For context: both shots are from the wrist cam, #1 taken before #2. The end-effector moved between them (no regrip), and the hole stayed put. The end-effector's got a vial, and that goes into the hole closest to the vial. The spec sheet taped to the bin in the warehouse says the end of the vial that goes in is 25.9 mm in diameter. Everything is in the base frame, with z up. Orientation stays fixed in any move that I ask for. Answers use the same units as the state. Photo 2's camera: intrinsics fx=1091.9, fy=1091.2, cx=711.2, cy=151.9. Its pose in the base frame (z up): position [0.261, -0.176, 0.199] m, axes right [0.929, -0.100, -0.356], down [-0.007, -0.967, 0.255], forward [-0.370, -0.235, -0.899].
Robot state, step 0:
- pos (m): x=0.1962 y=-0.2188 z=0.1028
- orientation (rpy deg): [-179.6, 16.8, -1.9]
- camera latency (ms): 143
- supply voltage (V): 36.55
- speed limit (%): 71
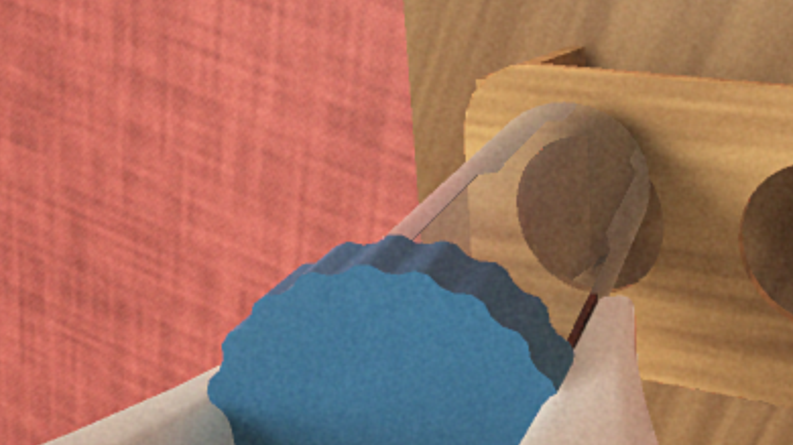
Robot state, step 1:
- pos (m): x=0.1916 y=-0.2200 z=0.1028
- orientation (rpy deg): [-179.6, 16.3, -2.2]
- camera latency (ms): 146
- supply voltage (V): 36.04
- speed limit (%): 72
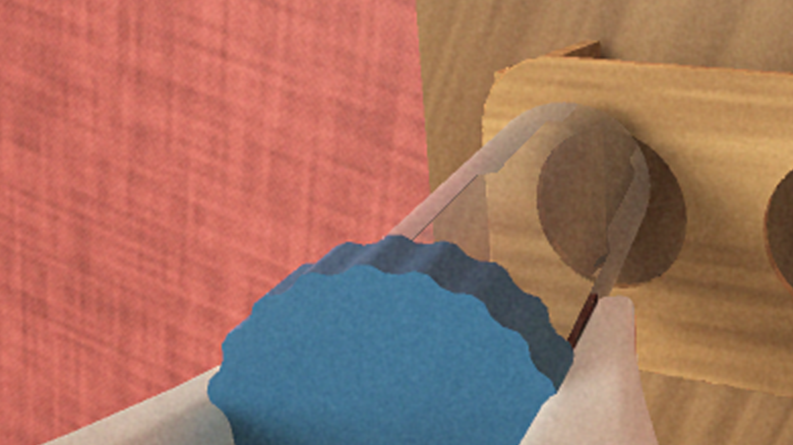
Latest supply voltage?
36.04 V
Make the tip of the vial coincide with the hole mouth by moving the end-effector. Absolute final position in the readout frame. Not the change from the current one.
x=0.1951 y=-0.2264 z=0.0972
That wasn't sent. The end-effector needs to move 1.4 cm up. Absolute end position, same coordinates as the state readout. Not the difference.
x=0.1916 y=-0.2200 z=0.1168
